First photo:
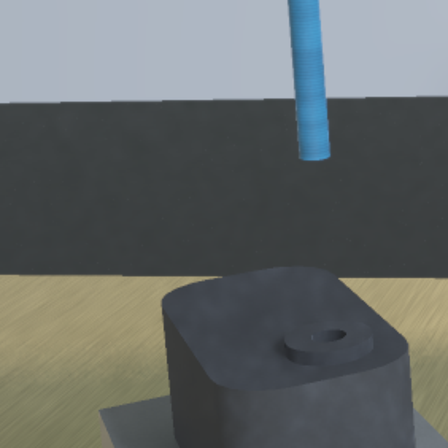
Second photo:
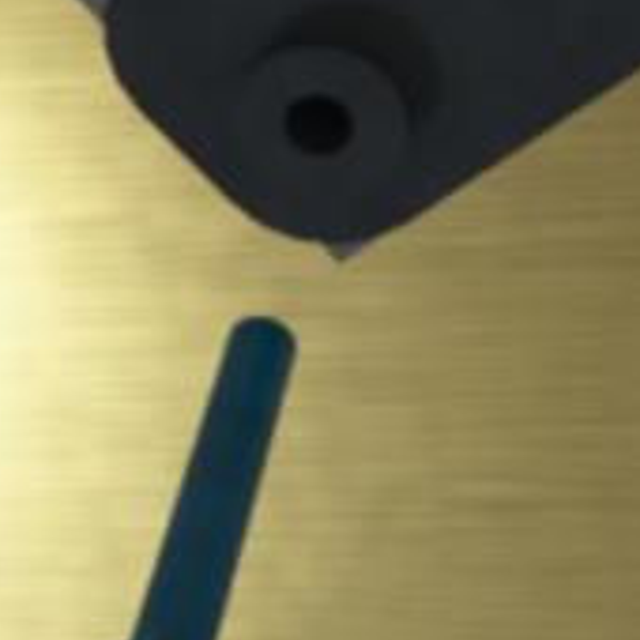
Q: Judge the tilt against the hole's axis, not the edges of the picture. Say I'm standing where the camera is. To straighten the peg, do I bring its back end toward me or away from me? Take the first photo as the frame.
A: Away

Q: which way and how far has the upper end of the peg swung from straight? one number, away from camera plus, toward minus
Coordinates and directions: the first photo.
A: -2°
